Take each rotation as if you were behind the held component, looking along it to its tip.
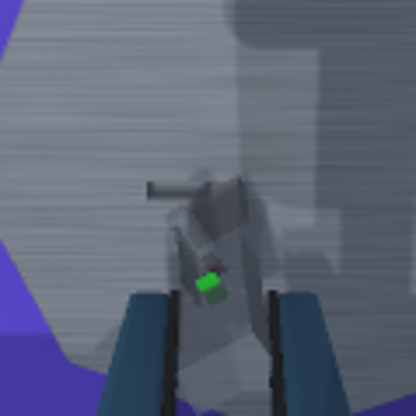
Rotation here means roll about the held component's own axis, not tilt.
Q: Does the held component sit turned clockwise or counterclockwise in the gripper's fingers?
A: counterclockwise

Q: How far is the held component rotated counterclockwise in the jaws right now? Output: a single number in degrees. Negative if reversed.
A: 31

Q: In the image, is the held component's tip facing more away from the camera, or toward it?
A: away
